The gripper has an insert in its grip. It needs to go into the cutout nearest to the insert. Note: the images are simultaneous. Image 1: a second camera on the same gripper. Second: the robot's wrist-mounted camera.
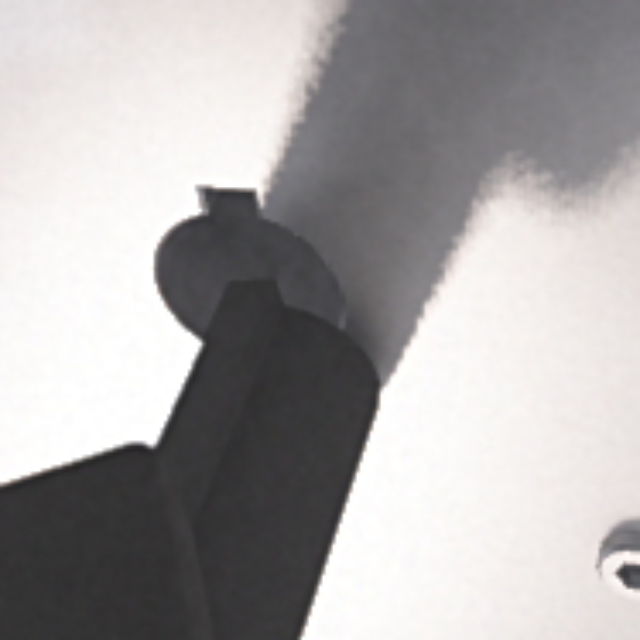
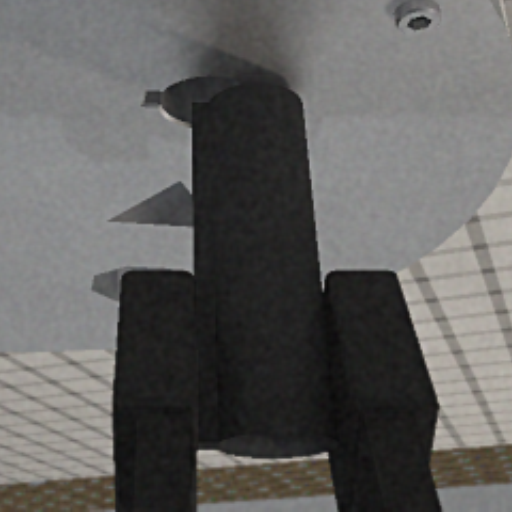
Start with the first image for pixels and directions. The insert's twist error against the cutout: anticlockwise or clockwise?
The twist error is anticlockwise.
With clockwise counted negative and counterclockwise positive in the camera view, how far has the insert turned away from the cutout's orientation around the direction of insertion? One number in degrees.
+9°
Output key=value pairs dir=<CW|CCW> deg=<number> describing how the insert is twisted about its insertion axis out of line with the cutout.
dir=CCW deg=9
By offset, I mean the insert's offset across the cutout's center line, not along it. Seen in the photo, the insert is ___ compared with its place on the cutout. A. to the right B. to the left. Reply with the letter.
A
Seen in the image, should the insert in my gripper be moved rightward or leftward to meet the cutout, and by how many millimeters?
Leftward, 5 mm
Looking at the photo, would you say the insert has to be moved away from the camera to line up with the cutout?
No
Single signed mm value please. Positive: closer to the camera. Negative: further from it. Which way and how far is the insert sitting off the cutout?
-4
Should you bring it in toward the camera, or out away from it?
In toward the camera
